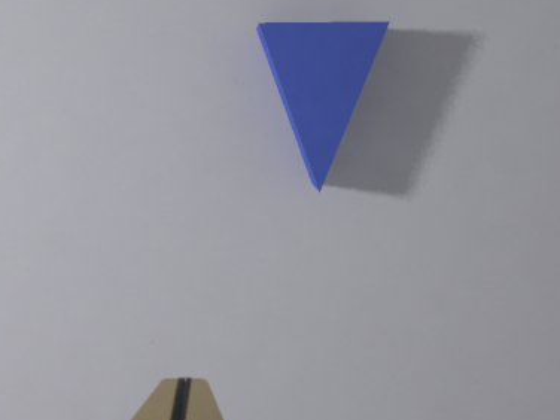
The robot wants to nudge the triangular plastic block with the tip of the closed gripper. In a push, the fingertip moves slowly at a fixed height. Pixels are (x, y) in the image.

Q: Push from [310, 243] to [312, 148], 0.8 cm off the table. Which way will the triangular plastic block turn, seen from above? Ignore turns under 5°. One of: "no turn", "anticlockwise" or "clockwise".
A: no turn
